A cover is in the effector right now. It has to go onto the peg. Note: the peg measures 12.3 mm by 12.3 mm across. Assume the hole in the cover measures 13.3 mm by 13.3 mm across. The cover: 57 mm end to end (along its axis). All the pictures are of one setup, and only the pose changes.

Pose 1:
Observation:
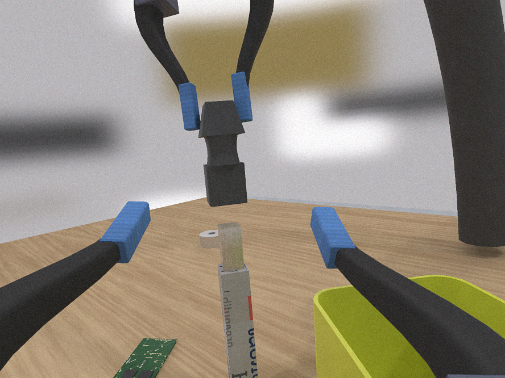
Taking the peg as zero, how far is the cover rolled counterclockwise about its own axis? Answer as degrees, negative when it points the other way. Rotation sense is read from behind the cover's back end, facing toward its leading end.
0

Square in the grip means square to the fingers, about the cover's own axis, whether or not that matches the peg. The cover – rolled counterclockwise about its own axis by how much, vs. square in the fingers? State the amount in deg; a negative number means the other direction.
+25

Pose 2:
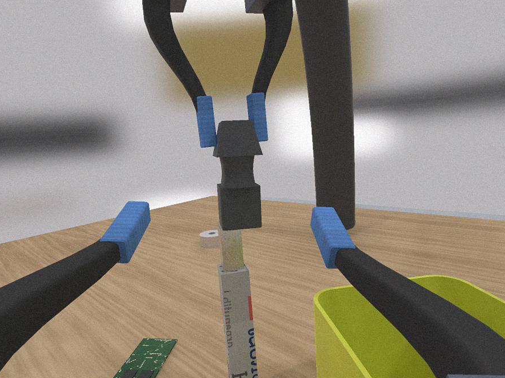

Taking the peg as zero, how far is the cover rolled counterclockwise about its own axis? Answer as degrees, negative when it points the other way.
-2

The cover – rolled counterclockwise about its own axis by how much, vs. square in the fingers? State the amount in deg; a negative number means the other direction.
-8

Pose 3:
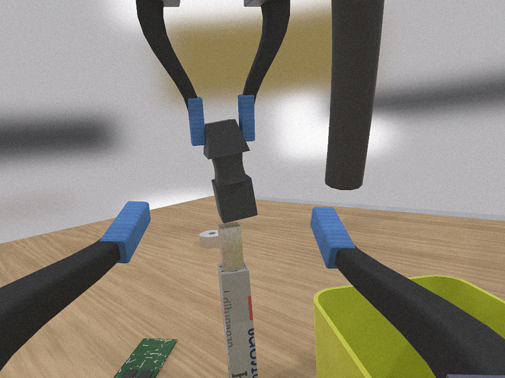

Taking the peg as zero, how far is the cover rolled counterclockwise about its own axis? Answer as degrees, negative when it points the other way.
0

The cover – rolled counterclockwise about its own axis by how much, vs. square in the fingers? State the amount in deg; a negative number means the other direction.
0

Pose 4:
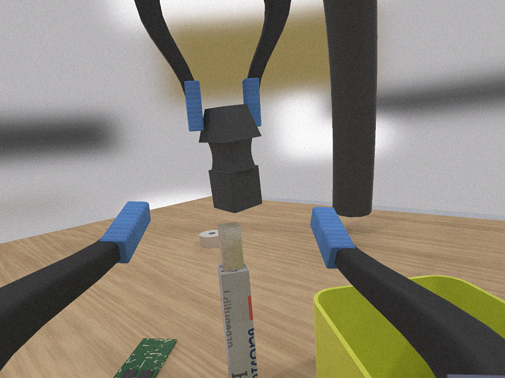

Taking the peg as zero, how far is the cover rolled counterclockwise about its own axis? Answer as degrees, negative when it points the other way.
+27

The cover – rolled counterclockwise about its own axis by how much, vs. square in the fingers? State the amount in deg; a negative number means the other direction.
+27

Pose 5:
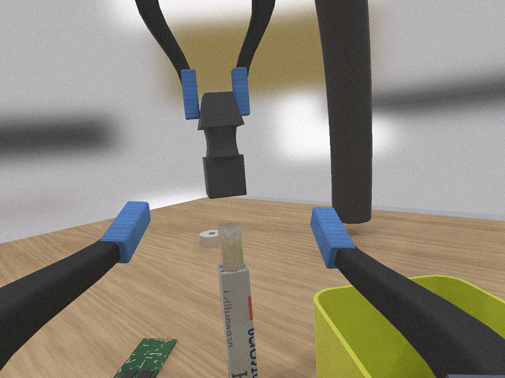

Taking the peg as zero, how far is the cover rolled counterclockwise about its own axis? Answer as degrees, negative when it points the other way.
0

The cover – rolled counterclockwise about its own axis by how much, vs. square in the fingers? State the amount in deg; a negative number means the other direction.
0

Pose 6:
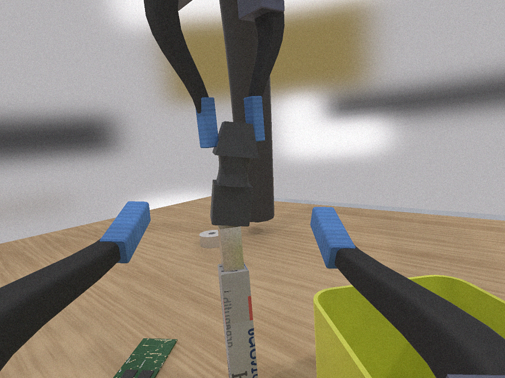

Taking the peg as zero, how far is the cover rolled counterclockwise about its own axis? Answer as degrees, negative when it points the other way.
-3

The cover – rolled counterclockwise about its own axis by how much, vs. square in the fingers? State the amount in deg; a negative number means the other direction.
-29

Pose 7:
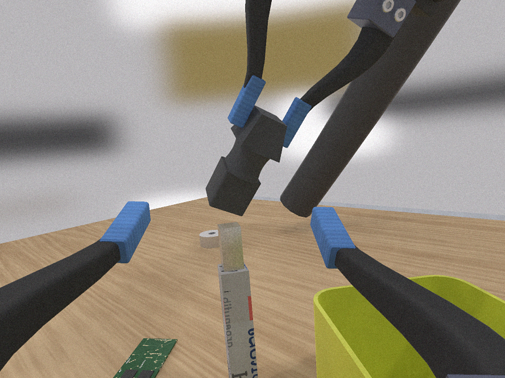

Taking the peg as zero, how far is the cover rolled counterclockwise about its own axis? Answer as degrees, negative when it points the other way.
+5

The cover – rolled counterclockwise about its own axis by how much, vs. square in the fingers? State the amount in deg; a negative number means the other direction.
0

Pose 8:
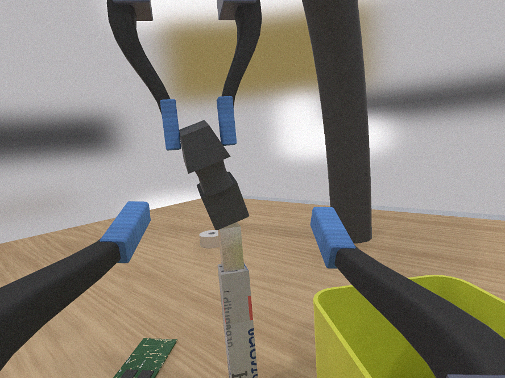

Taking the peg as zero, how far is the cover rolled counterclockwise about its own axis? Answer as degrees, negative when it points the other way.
0

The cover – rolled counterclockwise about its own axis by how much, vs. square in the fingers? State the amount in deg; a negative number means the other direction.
+2
